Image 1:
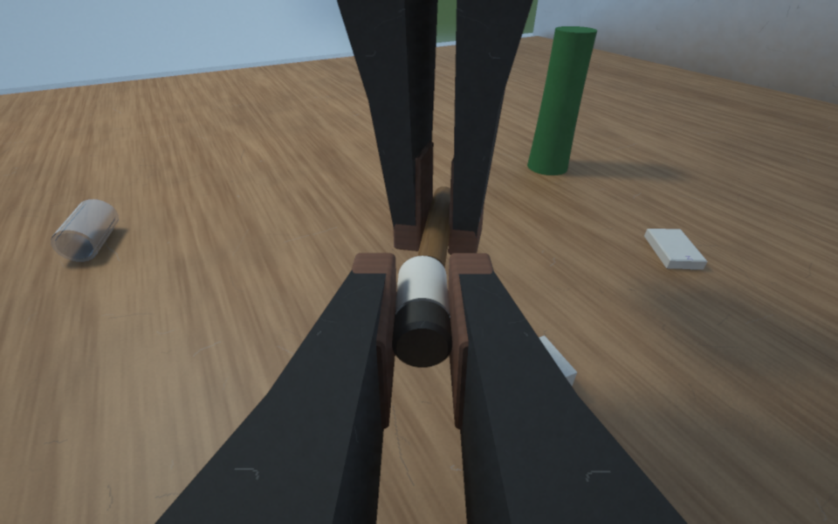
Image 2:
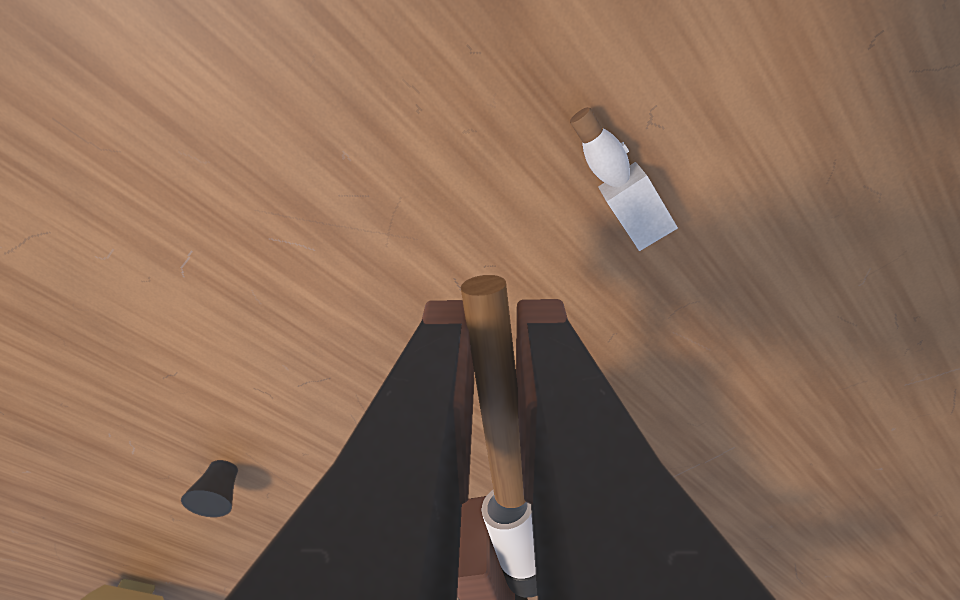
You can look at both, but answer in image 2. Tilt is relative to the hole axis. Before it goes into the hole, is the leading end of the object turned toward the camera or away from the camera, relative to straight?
away
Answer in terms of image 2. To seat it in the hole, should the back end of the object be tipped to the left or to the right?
left
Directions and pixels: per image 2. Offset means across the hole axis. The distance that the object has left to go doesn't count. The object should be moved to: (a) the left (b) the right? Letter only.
a
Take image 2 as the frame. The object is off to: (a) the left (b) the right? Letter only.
b
